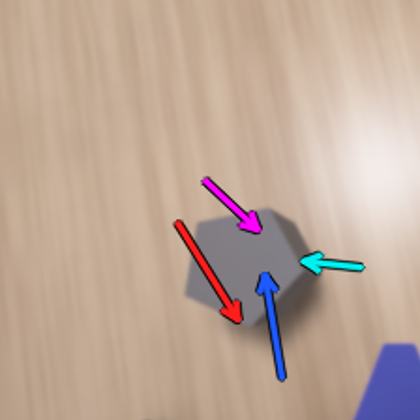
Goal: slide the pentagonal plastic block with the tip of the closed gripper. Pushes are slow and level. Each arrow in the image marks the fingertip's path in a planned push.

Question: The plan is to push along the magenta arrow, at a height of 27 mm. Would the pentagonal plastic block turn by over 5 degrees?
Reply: Yes
